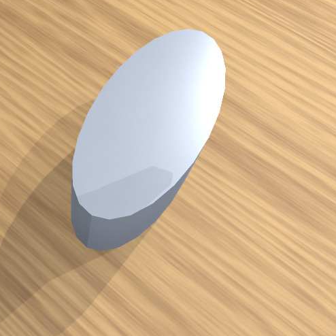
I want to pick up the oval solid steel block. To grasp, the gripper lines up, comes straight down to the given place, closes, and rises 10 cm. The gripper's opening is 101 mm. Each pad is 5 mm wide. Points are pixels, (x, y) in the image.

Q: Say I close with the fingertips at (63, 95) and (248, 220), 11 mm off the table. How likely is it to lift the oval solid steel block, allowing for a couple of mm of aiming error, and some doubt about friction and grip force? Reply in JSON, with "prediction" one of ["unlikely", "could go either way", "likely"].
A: {"prediction": "likely"}
